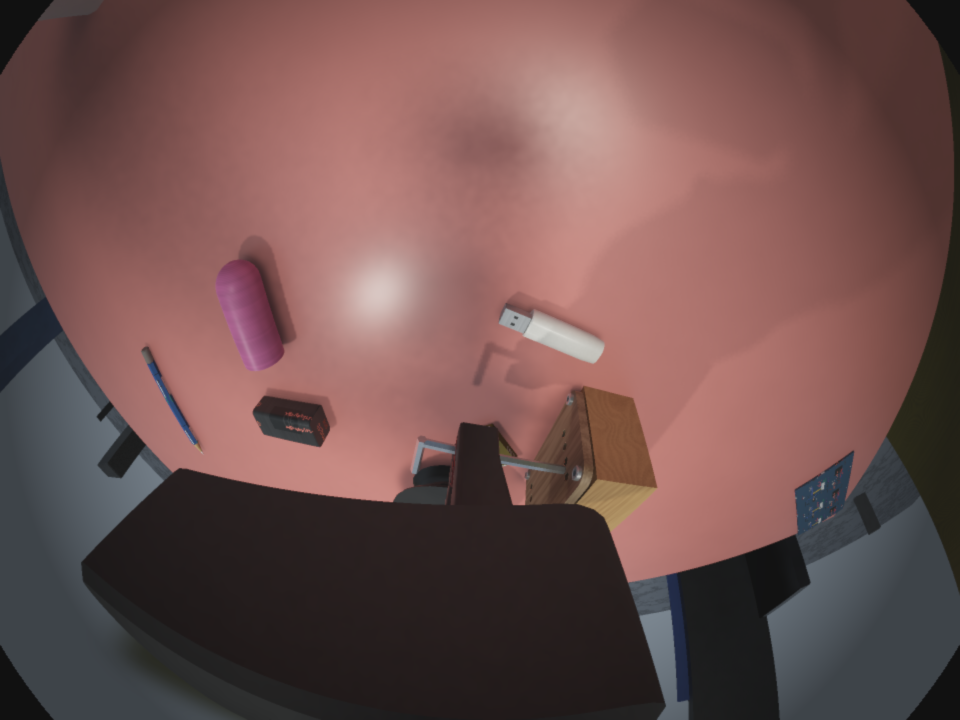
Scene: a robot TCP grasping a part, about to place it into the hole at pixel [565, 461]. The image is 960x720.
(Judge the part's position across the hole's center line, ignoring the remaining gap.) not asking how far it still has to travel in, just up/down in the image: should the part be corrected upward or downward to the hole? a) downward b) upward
b
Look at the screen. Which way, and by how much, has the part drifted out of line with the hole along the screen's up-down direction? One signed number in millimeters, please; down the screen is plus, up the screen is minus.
+3.9 mm
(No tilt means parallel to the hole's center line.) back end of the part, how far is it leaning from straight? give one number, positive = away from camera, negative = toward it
-5°
